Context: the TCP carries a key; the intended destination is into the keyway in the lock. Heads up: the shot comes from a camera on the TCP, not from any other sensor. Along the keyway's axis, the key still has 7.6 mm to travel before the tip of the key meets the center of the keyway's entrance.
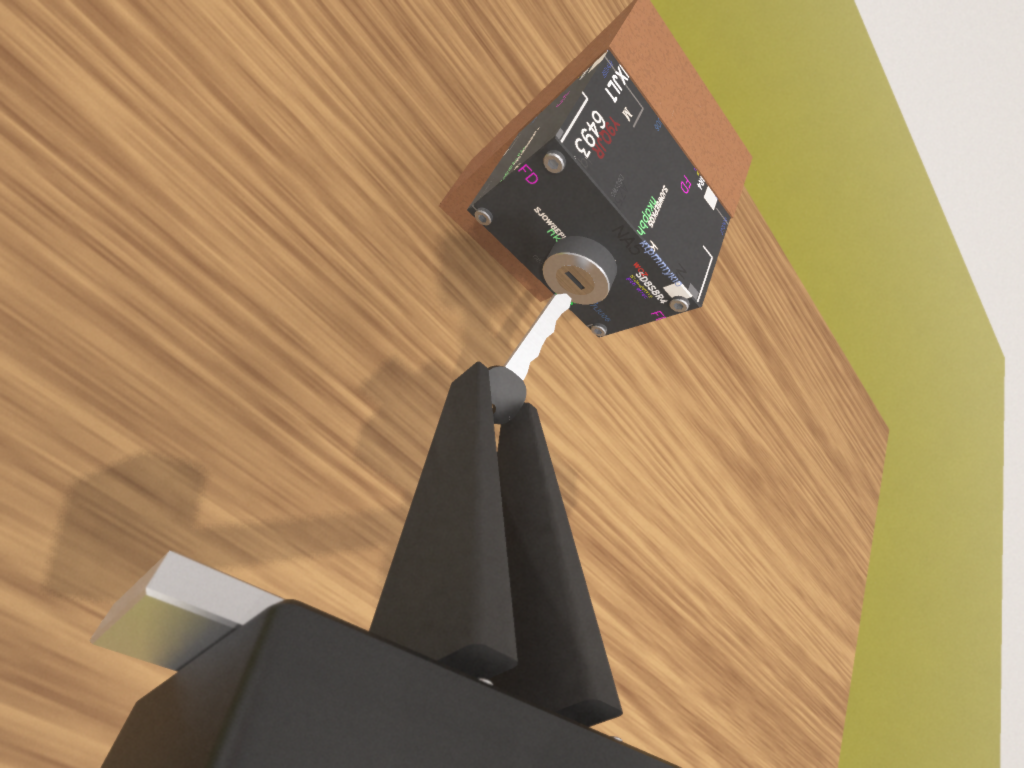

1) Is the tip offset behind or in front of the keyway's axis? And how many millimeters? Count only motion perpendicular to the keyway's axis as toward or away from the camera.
behind, 0.1 mm
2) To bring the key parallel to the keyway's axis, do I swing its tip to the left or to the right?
left
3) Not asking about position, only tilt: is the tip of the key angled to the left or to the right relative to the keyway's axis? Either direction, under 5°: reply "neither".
right
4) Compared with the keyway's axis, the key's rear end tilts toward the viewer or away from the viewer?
away
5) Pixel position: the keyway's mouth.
[575, 280]
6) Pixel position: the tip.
[567, 296]
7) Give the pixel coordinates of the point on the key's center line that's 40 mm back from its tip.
[504, 387]
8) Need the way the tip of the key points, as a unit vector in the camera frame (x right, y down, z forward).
[0.57, -0.82, 0.11]
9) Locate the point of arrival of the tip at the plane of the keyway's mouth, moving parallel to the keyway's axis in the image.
[575, 280]
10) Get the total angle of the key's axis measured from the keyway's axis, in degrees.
21°
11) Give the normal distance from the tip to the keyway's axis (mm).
0.1 mm
